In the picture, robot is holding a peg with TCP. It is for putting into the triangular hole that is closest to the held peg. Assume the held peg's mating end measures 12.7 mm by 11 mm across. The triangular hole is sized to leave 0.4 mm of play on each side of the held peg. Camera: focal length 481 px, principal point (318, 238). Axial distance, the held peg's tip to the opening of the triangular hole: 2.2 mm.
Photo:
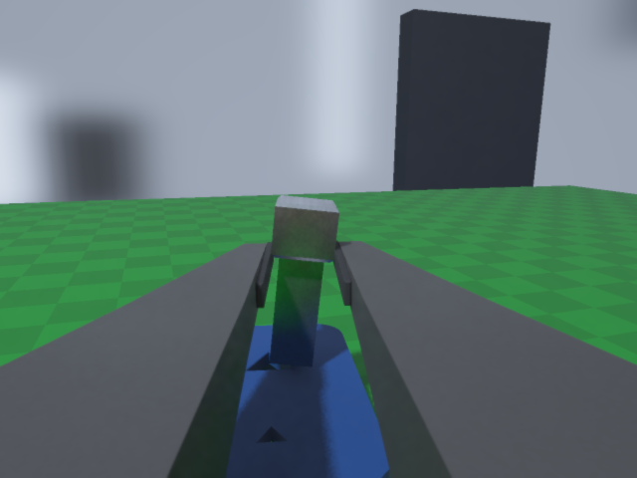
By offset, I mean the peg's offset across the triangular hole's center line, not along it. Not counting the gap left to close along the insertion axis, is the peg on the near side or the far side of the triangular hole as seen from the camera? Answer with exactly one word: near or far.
near
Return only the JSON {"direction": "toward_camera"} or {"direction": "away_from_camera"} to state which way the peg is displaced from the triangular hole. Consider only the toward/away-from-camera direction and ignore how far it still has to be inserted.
{"direction": "toward_camera"}
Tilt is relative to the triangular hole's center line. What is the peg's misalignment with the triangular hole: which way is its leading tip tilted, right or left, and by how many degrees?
Left, 6 degrees
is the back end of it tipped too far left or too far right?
right
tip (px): (291, 359)
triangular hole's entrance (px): (269, 363)
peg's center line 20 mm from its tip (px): (297, 296)
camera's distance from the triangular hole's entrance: 15.2 cm
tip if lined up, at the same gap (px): (268, 356)
